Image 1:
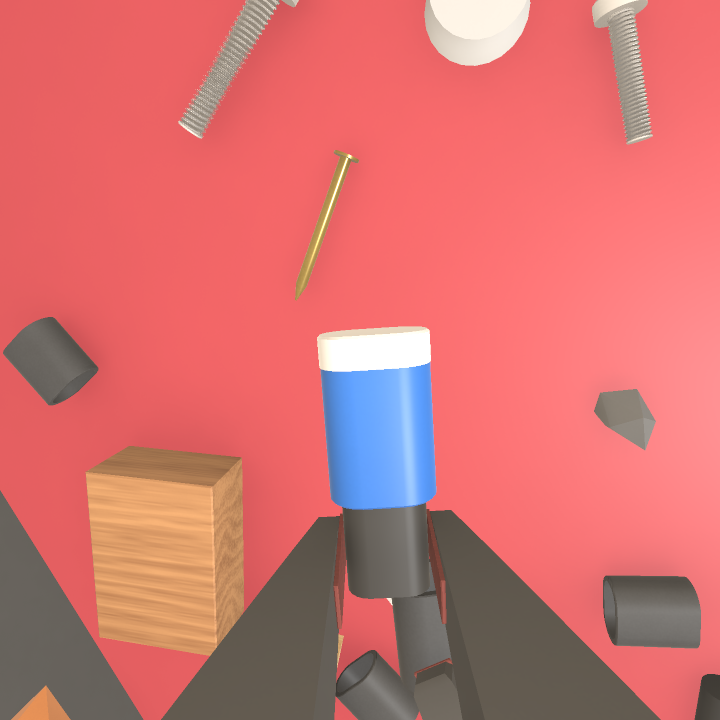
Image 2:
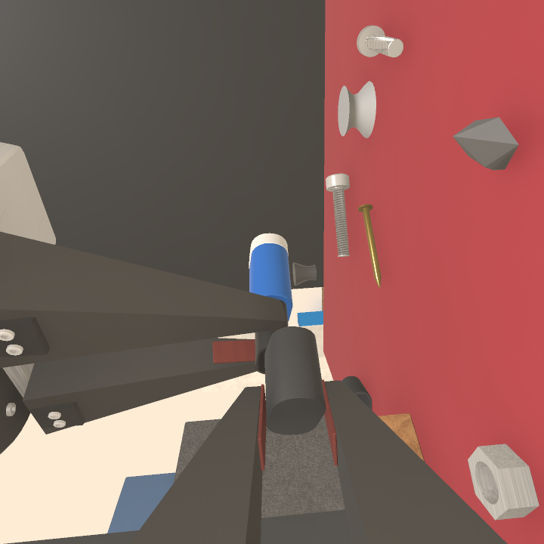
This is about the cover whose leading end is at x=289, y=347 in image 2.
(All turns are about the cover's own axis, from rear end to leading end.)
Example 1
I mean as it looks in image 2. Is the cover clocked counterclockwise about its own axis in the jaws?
no
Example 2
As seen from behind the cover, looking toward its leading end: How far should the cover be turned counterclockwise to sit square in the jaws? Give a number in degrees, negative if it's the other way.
+16
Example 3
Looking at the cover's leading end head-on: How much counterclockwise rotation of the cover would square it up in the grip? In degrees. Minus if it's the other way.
-16
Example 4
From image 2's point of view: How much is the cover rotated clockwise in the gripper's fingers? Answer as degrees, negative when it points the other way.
+16
